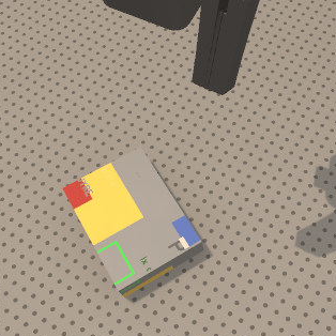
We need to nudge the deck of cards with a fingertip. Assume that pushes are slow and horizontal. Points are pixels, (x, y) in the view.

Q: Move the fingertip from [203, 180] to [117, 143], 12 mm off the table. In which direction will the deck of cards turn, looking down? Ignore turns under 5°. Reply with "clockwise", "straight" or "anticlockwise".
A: anticlockwise
